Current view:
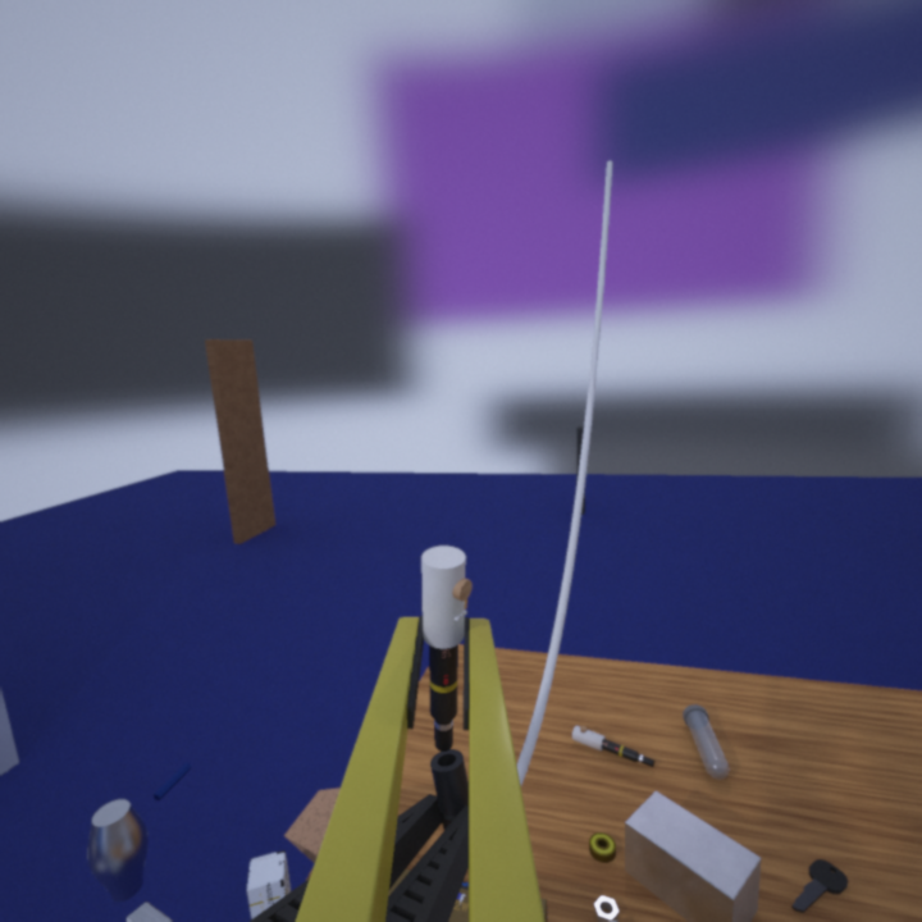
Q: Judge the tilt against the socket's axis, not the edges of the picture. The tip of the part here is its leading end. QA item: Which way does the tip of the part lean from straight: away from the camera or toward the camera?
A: The tip leans 17.3° away from the camera.
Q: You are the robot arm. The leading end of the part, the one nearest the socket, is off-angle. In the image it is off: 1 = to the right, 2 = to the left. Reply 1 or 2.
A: 2
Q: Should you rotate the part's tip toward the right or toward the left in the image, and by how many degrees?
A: Toward the right, 8.4°
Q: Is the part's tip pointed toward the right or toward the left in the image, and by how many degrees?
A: Toward the left, 8.4°
